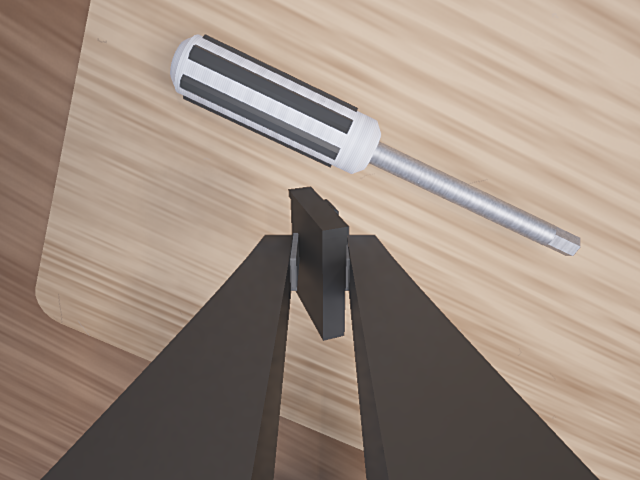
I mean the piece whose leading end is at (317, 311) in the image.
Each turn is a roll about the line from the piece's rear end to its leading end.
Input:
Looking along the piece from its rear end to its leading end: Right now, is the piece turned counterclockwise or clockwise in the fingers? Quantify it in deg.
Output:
20° counterclockwise
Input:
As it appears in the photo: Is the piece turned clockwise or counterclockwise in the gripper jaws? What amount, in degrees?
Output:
20° counterclockwise
